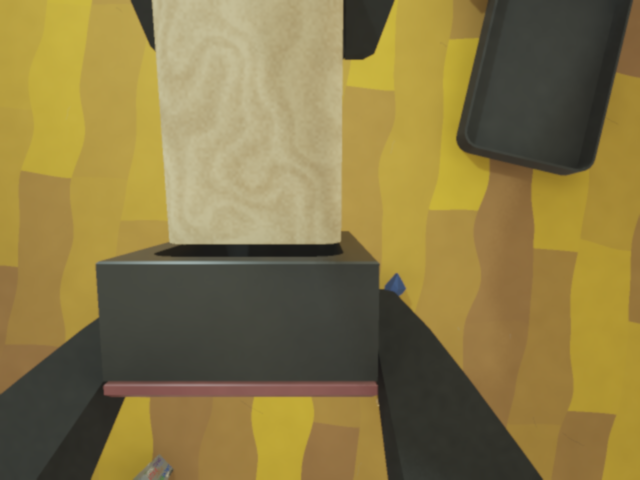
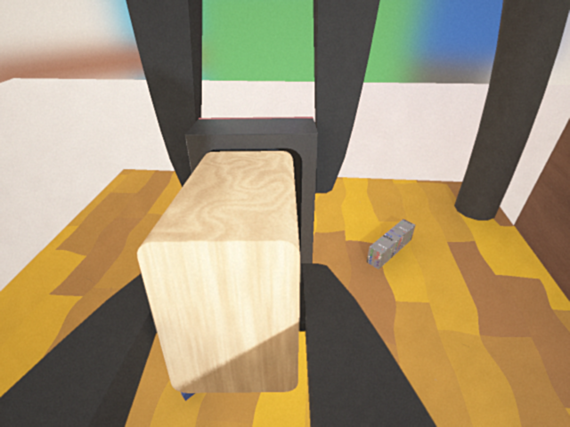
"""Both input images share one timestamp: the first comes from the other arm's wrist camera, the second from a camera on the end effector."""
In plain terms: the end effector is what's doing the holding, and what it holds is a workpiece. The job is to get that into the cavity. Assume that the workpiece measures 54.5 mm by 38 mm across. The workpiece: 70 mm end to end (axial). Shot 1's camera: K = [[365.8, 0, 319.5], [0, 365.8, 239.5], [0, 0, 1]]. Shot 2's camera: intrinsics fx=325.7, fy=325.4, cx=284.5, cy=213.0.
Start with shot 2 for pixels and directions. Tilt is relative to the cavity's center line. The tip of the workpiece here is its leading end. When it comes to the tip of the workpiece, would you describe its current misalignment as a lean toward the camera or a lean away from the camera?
Away
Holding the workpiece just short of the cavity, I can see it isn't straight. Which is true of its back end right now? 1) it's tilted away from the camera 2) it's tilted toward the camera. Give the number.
2
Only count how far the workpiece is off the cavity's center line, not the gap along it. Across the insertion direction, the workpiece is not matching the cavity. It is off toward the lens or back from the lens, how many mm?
Toward the lens, 1.8 mm.
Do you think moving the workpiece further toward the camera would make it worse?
Yes
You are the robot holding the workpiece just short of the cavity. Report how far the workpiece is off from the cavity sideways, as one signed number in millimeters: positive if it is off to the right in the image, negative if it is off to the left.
-2.2 mm
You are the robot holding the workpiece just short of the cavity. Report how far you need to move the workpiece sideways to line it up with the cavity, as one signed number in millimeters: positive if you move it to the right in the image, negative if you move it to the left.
+2.2 mm
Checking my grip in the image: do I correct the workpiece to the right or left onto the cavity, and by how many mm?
Right, 2.2 mm
